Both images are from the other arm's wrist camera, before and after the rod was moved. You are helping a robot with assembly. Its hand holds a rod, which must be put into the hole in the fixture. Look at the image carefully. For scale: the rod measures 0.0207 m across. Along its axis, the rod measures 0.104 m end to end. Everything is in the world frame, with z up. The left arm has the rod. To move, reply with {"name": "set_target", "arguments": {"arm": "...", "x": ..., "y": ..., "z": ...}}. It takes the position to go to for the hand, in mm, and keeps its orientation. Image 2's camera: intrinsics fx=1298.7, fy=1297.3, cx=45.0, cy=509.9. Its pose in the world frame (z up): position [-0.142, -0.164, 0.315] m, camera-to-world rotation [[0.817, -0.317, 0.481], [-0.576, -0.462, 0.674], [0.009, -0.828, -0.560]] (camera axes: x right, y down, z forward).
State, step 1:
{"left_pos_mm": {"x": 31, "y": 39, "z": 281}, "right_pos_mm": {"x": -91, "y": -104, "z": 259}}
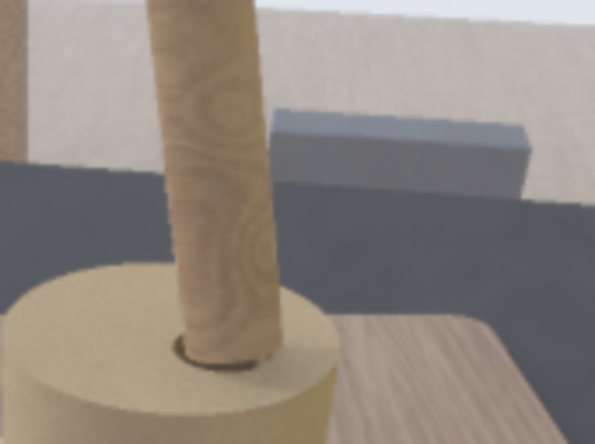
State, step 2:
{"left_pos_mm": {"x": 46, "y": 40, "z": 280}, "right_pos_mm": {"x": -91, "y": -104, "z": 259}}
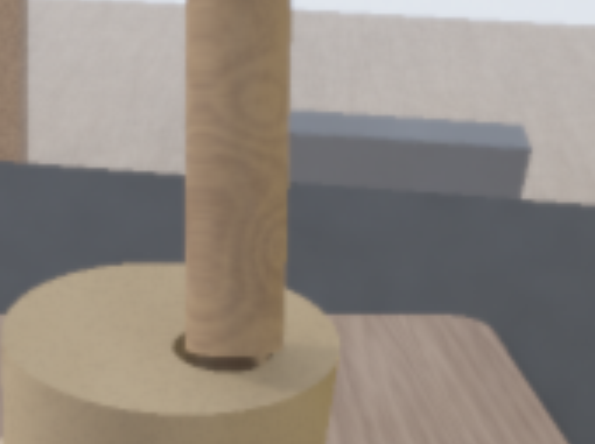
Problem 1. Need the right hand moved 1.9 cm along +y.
{"name": "set_target", "arguments": {"arm": "right", "x": -91, "y": -85, "z": 259}}
